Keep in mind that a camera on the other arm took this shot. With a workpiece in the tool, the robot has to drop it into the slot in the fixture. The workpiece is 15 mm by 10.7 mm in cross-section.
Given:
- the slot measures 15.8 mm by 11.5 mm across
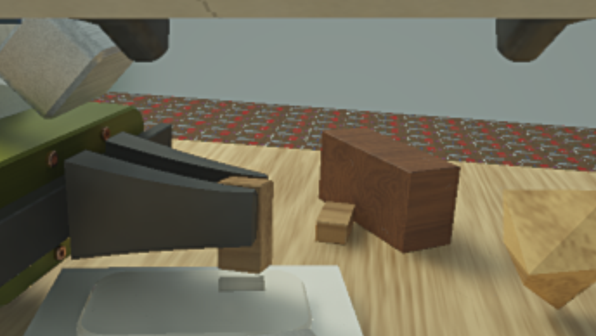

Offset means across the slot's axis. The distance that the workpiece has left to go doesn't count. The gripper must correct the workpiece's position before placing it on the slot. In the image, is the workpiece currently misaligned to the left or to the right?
To the right
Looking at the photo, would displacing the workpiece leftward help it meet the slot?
Yes
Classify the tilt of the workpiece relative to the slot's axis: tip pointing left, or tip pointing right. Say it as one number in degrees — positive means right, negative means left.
1
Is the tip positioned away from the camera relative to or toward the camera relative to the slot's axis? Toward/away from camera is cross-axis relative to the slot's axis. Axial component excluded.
toward
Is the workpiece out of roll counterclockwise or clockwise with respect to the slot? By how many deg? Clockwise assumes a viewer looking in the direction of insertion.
25° clockwise
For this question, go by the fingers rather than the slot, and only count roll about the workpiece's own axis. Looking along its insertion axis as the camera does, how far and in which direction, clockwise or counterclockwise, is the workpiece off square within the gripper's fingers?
It's 8° clockwise off square in the fingers.
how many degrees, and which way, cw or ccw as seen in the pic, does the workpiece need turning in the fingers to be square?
8° ccw
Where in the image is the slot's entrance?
x=241, y=283
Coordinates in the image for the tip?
x=245, y=267
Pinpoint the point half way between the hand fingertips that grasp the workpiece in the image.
x=262, y=209
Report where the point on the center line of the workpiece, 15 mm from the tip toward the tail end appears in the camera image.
x=245, y=223
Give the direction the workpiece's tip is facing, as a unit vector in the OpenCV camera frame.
[-0.03, 0.98, 0.20]
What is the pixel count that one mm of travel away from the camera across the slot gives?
1.3
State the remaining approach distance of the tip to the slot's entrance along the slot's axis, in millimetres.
9.2 mm
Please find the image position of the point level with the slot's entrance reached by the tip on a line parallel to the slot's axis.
x=244, y=292
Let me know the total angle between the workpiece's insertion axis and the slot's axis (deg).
8
